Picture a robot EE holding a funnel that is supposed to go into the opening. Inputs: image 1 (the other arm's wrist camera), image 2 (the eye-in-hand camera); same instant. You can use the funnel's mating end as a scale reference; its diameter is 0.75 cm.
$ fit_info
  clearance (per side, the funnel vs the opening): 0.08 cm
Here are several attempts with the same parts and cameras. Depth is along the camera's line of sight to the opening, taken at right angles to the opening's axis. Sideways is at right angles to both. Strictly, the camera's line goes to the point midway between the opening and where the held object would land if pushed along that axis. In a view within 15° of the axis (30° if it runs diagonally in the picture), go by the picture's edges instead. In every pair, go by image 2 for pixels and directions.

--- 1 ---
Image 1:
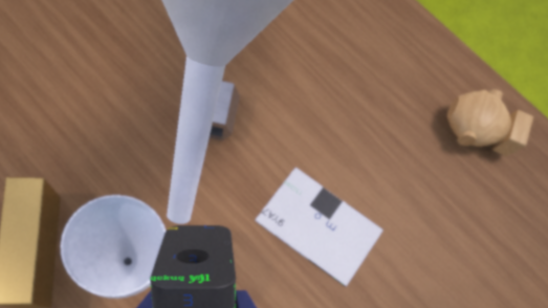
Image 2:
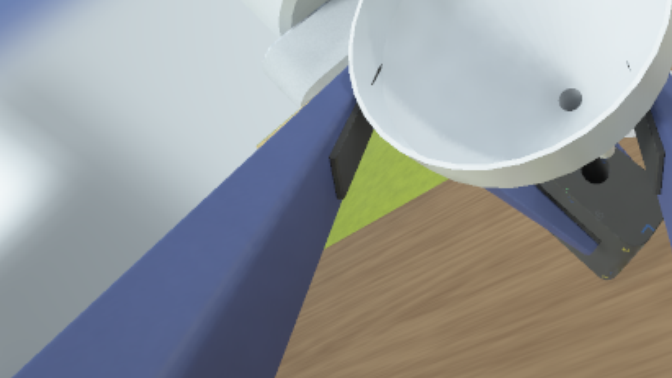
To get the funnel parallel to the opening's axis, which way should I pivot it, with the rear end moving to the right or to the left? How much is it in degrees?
right, 18°
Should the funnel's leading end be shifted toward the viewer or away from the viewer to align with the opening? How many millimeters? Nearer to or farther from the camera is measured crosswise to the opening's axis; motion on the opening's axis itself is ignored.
toward, 3.1 mm

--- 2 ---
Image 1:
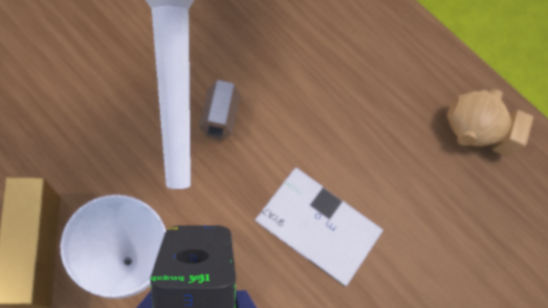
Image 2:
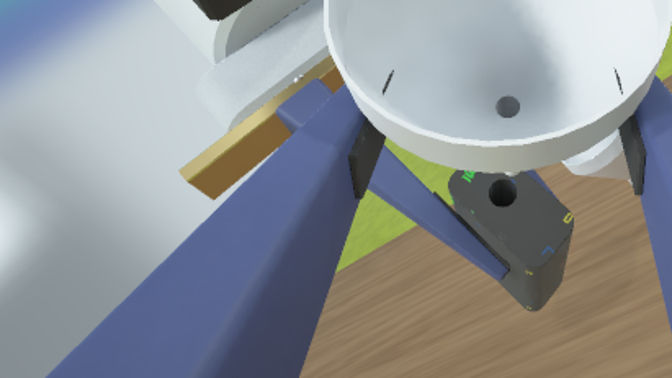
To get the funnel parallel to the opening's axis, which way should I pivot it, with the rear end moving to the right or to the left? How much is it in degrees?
0°
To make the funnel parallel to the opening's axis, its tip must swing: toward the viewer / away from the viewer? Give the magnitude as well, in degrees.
0°
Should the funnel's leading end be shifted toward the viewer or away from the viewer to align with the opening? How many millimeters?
toward, 0.9 mm

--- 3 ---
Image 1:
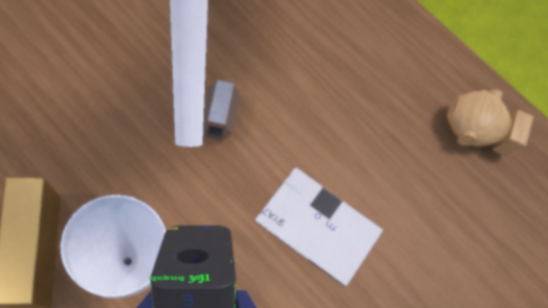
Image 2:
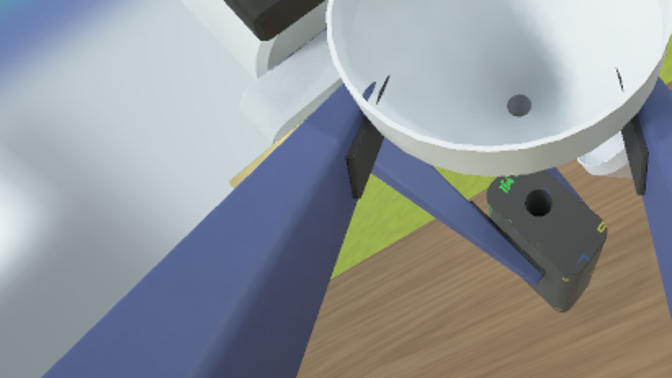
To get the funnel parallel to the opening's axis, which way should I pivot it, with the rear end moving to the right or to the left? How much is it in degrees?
right, 3°
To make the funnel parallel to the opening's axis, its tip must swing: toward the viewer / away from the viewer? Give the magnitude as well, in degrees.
0°
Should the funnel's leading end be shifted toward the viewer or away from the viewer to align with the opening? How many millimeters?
toward, 2.4 mm

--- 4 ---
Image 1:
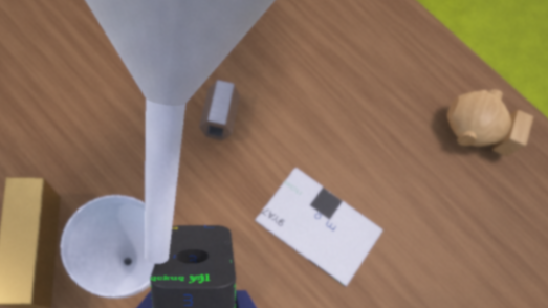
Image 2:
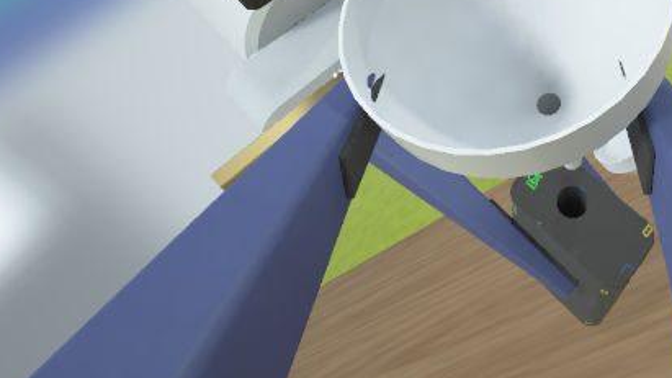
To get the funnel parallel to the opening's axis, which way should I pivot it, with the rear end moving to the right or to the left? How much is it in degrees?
right, 11°
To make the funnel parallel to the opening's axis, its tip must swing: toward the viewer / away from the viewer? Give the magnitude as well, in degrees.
toward, 3°
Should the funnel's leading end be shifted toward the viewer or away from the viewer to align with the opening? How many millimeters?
toward, 11.0 mm

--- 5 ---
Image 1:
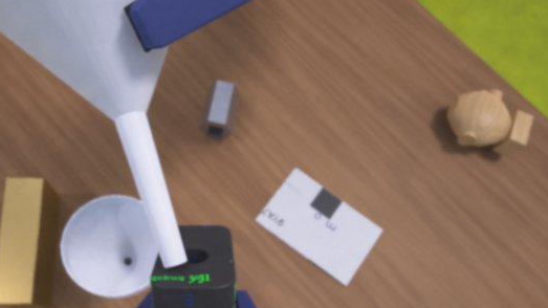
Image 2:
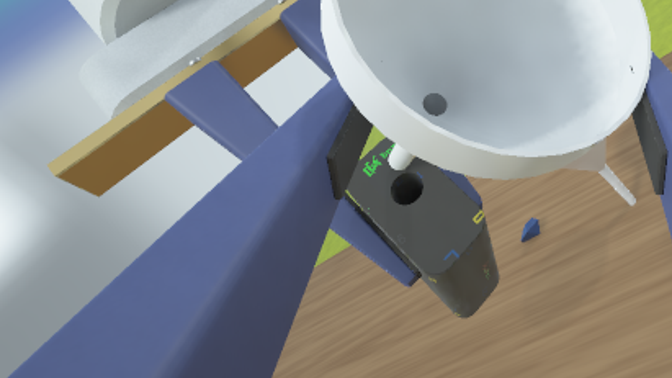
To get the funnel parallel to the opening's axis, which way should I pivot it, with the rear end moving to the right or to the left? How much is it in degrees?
left, 20°
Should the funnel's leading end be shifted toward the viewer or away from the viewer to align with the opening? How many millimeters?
toward, 8.1 mm

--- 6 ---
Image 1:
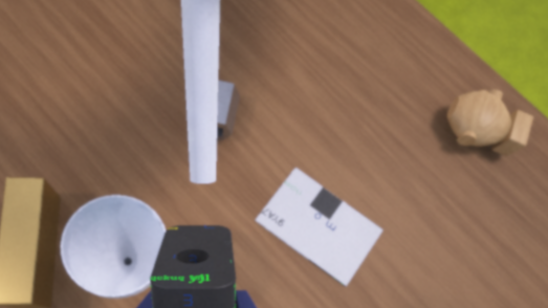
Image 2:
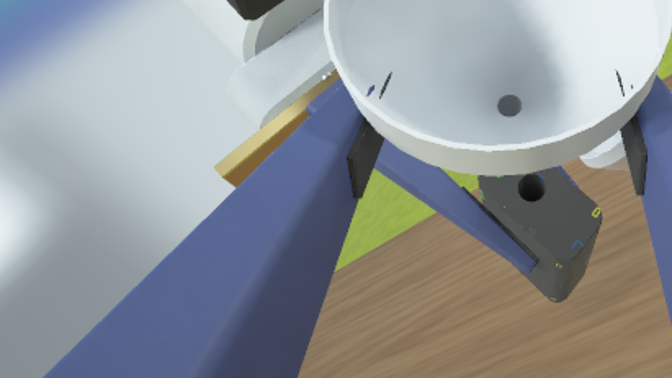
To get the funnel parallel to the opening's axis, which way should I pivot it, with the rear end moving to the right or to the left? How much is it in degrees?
0°
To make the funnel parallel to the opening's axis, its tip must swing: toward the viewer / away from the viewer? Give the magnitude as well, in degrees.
0°
